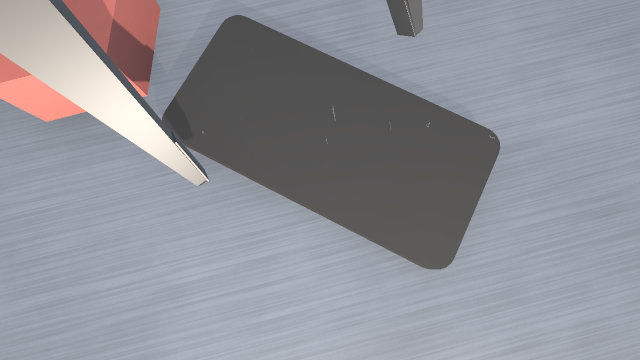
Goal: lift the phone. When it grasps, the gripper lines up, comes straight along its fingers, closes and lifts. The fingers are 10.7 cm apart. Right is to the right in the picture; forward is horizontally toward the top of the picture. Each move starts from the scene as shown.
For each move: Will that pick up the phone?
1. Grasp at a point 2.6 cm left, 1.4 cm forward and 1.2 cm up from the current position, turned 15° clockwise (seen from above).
No
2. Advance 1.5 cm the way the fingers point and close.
No
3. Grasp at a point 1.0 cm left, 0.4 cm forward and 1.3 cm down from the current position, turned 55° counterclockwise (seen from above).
No
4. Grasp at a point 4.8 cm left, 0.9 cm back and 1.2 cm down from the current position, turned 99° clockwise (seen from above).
No
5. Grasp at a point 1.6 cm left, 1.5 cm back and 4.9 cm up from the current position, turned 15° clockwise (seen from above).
No
